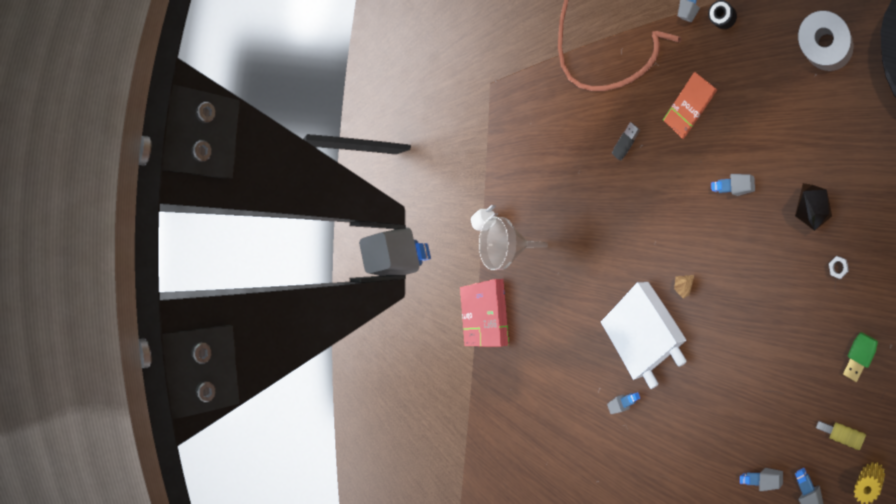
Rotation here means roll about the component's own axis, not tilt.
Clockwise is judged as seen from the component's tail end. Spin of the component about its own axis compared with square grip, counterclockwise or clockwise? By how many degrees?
counterclockwise, 14 deg
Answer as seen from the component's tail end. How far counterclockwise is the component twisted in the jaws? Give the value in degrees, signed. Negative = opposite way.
14
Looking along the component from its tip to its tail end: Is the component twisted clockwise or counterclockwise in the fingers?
clockwise
